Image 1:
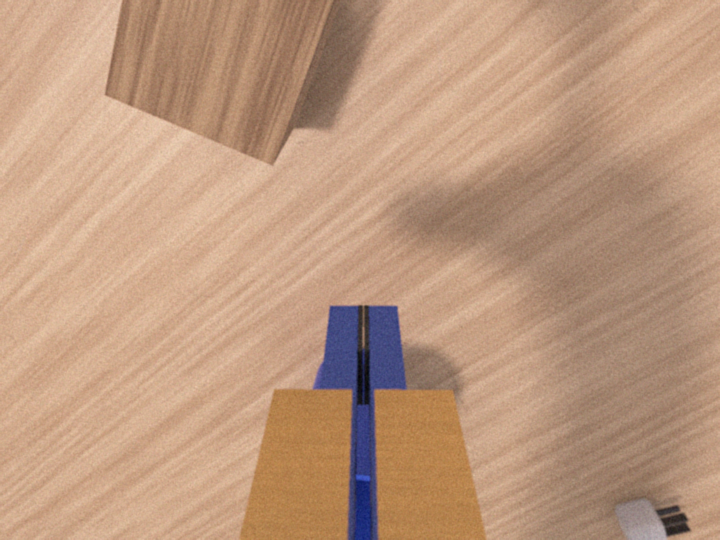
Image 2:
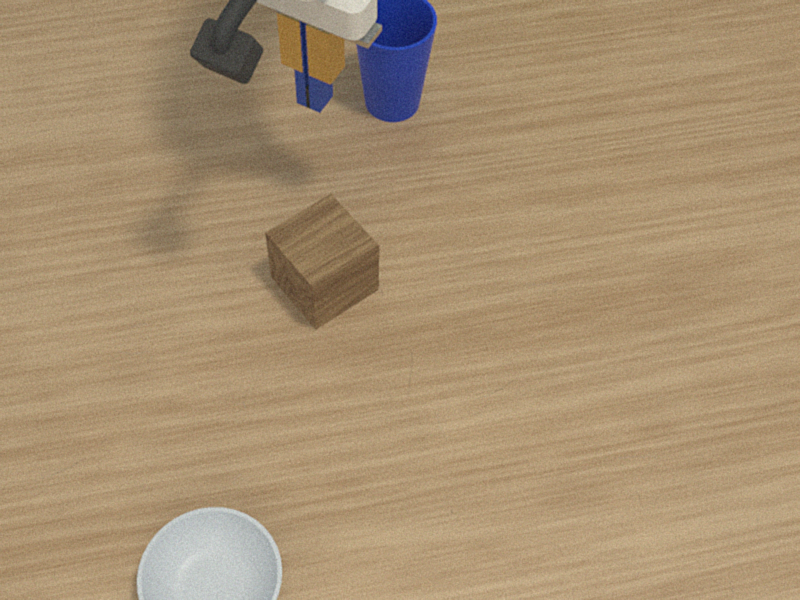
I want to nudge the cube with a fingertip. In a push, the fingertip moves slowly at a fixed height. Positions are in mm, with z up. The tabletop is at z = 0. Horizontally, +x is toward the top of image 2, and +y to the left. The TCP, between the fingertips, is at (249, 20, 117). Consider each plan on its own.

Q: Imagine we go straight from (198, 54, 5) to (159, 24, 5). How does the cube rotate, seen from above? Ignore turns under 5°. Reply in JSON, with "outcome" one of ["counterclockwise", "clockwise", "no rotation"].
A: {"outcome": "counterclockwise"}

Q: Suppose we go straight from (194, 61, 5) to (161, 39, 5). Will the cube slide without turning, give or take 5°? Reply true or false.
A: false

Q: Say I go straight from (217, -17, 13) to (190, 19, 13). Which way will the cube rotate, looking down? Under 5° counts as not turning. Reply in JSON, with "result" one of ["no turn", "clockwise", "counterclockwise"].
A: {"result": "counterclockwise"}
